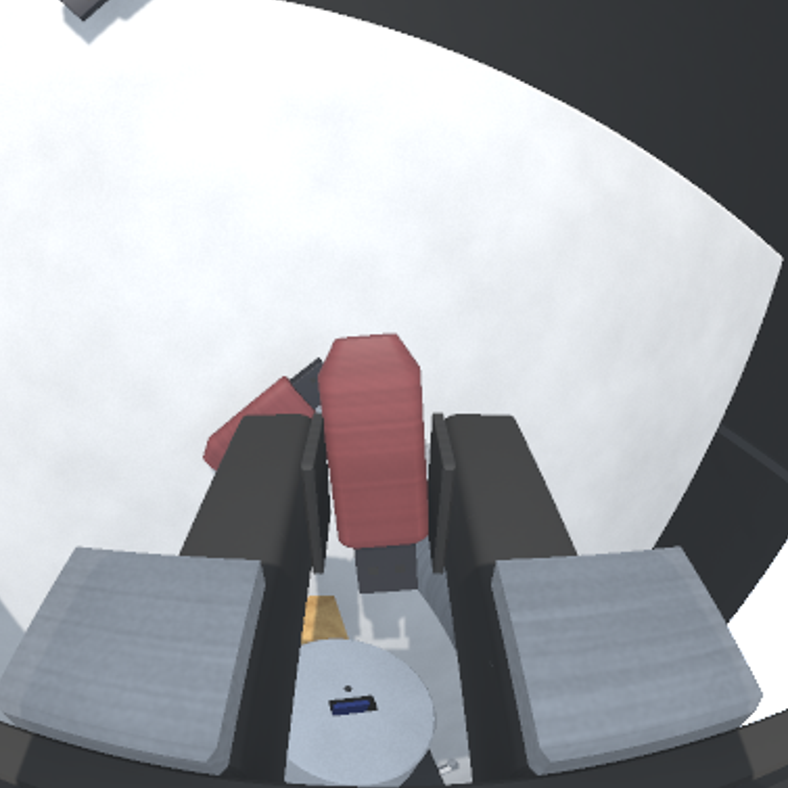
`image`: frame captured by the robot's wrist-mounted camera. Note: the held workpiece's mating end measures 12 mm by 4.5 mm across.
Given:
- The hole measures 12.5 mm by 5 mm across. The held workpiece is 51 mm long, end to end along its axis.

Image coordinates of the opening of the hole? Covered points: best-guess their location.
[353, 705]
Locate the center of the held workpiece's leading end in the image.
[388, 586]
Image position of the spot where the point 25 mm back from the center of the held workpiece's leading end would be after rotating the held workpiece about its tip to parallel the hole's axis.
[422, 487]
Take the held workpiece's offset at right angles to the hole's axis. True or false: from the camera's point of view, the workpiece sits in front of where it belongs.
False
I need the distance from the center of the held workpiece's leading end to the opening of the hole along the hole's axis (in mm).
42.8
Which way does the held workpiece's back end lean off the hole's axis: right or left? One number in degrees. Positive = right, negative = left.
-19.6
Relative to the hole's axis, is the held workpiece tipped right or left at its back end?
left
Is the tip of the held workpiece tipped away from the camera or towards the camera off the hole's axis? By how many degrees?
3.2° towards
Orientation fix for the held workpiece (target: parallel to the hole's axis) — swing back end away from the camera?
no
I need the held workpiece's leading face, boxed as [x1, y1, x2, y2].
[359, 577, 418, 594]
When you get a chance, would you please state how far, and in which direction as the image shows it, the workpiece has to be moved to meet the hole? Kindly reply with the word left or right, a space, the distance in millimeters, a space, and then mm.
right 2.1 mm
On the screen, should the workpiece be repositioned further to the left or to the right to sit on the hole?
It should be repositioned further to the right.
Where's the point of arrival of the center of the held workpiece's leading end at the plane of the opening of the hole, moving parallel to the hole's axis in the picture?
[348, 695]
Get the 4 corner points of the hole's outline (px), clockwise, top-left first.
[327, 700], [372, 694], [378, 710], [332, 716]
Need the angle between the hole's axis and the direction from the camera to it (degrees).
33.4
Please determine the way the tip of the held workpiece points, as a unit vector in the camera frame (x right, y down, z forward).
[0.08, 0.95, 0.32]
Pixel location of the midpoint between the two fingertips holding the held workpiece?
[378, 465]
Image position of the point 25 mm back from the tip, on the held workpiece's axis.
[378, 476]
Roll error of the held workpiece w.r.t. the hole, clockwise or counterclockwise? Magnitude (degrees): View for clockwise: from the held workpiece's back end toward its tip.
17.6° clockwise
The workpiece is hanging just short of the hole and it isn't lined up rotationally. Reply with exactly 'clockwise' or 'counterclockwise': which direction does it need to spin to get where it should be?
counterclockwise
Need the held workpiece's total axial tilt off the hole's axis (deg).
19.8
